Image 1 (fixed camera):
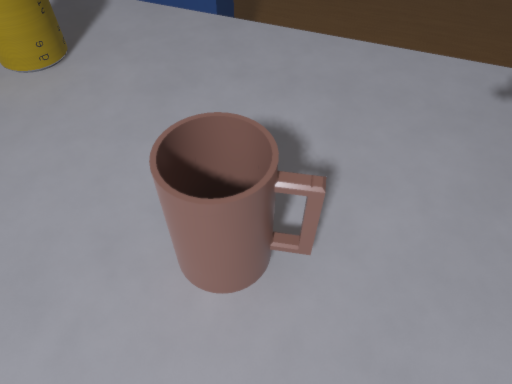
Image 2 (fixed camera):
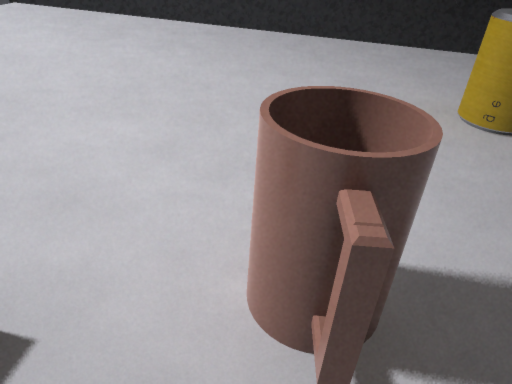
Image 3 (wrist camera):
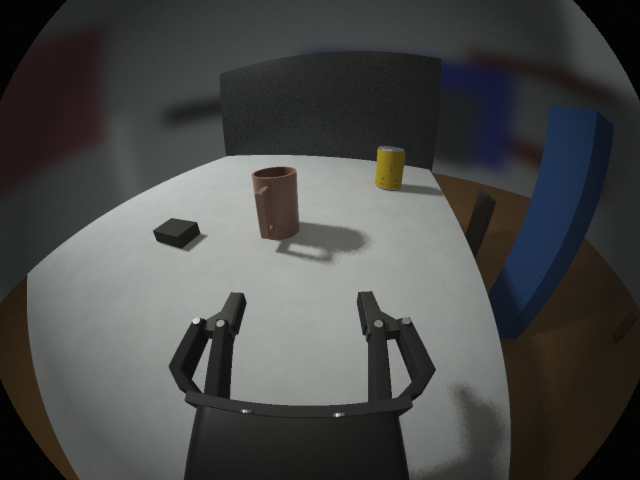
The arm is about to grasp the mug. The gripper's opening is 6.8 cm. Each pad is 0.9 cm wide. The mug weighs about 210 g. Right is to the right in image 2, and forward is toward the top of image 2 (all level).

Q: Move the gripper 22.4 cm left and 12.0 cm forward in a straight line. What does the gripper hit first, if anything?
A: Nothing
